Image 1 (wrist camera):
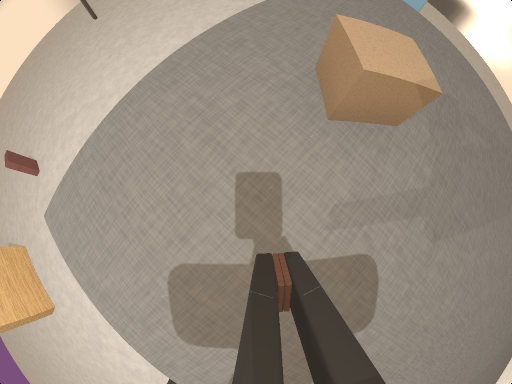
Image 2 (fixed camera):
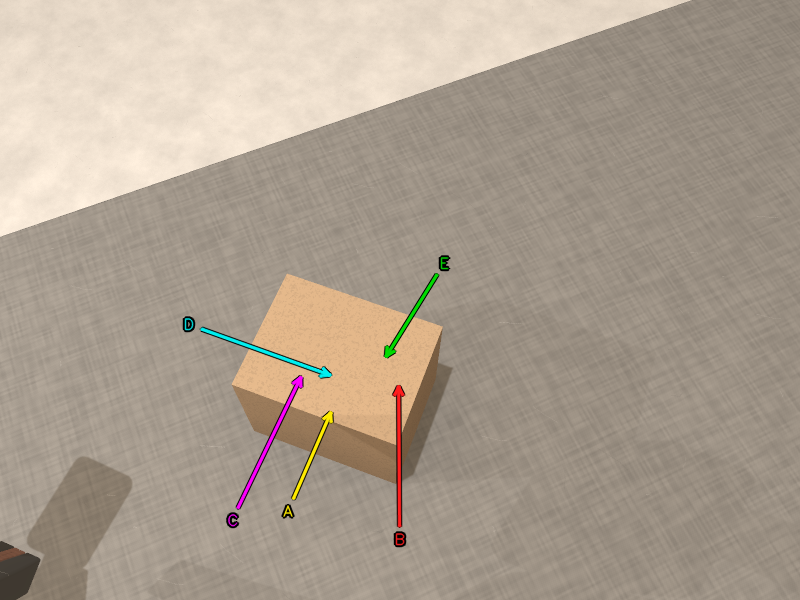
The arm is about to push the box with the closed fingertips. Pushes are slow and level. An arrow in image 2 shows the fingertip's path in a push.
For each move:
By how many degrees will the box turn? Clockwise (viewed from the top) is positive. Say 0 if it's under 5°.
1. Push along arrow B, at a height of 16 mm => -46
